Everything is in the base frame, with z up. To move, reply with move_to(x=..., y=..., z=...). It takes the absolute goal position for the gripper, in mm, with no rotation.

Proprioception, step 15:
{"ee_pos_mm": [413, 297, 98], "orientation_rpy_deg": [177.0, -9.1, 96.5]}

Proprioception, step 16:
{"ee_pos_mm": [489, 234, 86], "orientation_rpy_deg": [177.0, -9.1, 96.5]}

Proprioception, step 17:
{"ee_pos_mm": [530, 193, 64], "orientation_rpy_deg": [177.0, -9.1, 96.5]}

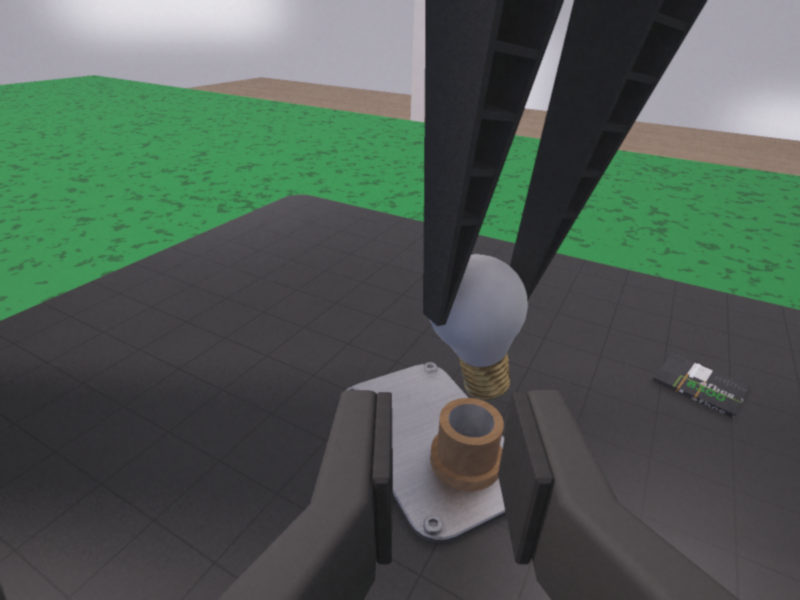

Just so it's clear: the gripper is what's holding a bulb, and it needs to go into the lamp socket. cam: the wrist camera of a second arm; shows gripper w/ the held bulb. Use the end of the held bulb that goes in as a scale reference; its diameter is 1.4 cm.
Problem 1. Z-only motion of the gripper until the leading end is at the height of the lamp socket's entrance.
move_to(x=530, y=193, z=45)
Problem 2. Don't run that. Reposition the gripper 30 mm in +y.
move_to(x=530, y=223, z=64)
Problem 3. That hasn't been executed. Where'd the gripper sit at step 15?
[413, 297, 98]
